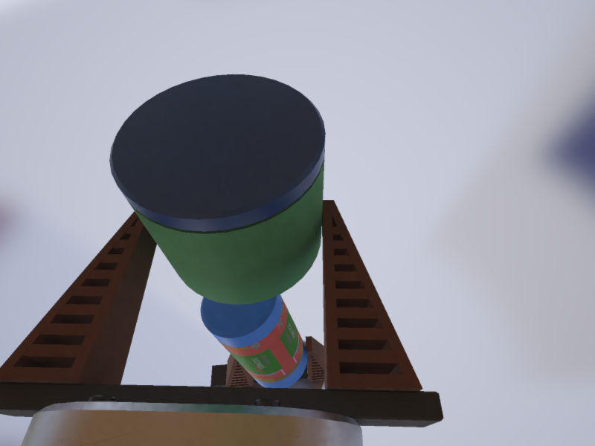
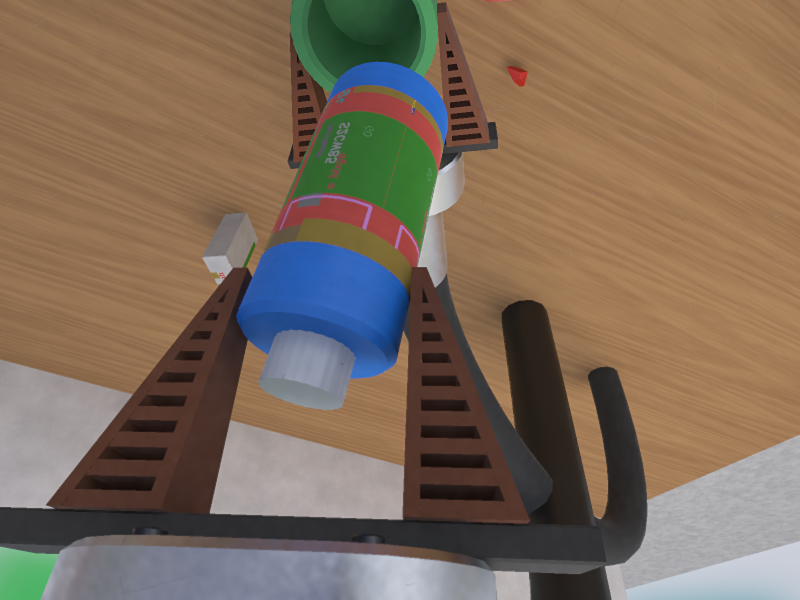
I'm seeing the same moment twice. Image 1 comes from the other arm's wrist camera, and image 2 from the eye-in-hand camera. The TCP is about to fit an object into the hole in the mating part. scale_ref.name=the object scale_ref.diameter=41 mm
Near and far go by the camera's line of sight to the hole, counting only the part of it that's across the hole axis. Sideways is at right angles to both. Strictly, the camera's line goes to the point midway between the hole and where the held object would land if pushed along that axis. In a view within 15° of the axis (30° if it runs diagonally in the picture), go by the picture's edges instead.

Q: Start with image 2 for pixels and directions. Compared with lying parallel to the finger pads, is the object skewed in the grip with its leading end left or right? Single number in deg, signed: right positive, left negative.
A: 9
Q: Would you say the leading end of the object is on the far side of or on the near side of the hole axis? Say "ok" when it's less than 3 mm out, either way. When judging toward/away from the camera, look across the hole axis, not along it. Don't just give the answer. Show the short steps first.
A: Leading end at (389, 115), hole at (364, 36)
Gap along the axis ≈ 51.0 mm
Pushed straight in, it lands at (396, 44)
Its miss has a component of 1.5 px to the far side
Scale that way ≈ 2.55 px/mm
Offset = 1.5 / 2.55 = 0.6 mm
Final answer: ok
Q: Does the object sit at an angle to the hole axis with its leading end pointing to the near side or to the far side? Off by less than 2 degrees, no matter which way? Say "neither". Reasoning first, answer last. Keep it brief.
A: If it were straight, the object would be seen about 32° from end-on
It's seen about 40° from end-on
Its rear end leans 40 - 32 = 8° to the far side, so its leading end points to the near side
Final answer: near side
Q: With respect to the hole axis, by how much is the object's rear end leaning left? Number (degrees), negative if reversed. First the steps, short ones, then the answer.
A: Leading end at (389, 115)
50 mm back along its center line: (353, 228)
If it were straight, that would be at (380, 216)
The difference has a component of 24.2 px left
At about 3.53 px/mm, that's 24.2 / 3.53 = 6.9 mm
Its rear end leans asin(6.9 / 50) = 8° that way, so its leading end points right
Final answer: 8
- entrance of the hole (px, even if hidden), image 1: (246, 234)
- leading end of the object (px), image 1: (237, 297)
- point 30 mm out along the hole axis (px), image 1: (256, 270)
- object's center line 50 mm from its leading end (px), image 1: (264, 337)
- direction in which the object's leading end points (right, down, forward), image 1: [-0.21, -0.65, -0.73]
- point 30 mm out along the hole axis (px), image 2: (357, 74)
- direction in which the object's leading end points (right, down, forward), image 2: [0.20, -0.85, 0.49]
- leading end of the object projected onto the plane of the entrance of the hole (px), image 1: (213, 244)
